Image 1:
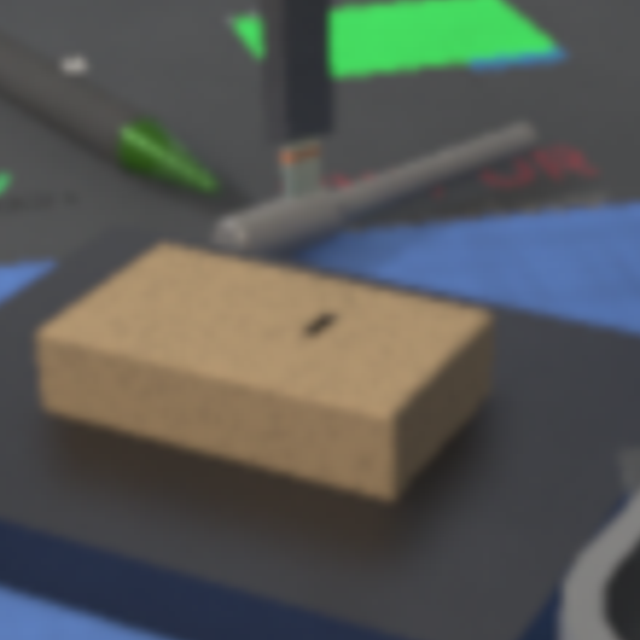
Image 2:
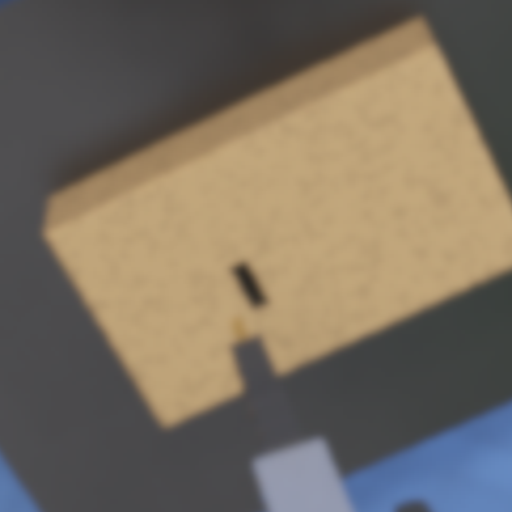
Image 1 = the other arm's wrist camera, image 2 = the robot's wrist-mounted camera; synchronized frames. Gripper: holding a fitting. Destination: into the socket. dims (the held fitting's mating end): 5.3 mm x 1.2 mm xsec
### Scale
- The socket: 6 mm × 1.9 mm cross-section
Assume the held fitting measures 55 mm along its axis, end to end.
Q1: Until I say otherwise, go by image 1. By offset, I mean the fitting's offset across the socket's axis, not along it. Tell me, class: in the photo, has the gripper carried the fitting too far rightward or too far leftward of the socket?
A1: It has carried it too far leftward.
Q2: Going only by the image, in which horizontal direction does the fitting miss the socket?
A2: Leftward
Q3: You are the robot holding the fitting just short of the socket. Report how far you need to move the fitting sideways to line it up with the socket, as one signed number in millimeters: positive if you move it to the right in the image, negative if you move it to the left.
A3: +2 mm
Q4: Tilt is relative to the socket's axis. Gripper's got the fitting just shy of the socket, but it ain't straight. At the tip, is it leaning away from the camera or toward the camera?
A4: Toward
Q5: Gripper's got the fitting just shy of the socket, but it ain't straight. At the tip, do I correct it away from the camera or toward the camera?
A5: Away
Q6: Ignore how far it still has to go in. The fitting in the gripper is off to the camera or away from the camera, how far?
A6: To the camera, 3 mm.
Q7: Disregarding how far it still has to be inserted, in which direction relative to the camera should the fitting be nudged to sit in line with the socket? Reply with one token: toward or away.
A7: away
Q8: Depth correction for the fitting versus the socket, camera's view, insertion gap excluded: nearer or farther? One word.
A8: farther
